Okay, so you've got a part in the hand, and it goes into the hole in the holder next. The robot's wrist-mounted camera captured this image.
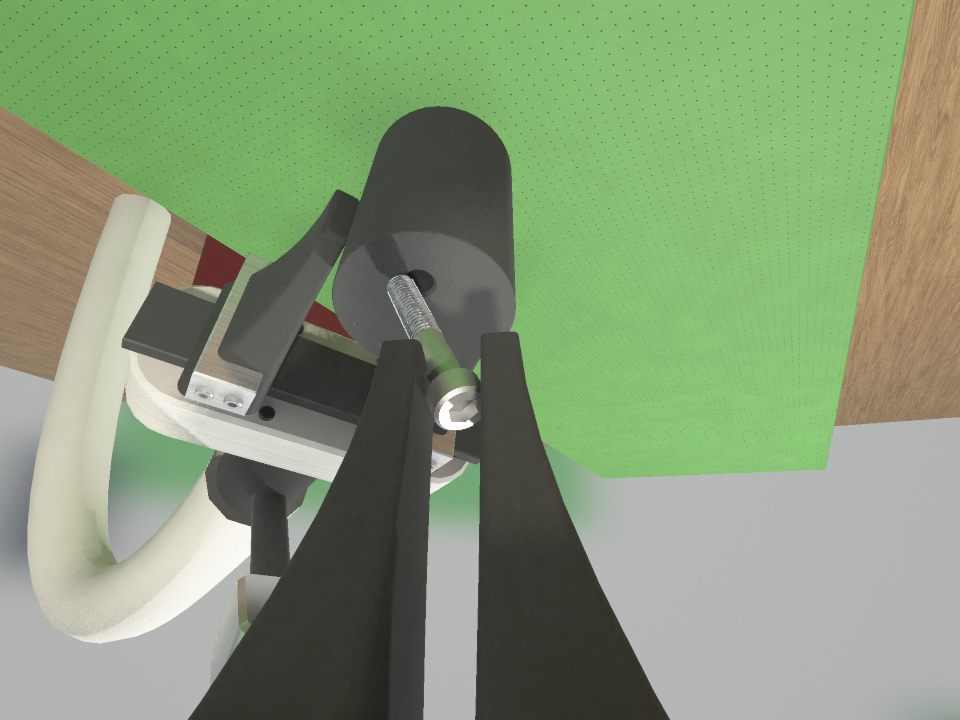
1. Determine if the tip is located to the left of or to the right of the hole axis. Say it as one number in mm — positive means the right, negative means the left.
-4
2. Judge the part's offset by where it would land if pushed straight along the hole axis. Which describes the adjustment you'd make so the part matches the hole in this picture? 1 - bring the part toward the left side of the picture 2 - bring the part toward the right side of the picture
2
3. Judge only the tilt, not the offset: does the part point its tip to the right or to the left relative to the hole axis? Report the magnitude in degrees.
20.2° left
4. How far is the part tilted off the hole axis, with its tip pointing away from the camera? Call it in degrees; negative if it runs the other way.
12.5
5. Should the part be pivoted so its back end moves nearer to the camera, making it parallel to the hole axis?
No
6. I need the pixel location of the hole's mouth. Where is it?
[418, 283]
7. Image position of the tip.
[400, 286]
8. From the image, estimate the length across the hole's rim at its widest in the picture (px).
30
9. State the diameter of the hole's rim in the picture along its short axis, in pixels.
23
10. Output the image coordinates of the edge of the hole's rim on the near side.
[421, 271]
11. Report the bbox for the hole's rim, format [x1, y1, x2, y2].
[404, 271, 433, 294]
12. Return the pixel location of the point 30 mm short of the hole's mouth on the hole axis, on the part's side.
[401, 392]
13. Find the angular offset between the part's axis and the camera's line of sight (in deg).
33.3
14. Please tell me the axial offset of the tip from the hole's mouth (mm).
2
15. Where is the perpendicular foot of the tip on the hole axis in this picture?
[418, 288]
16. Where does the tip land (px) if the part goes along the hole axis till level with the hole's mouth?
[401, 281]
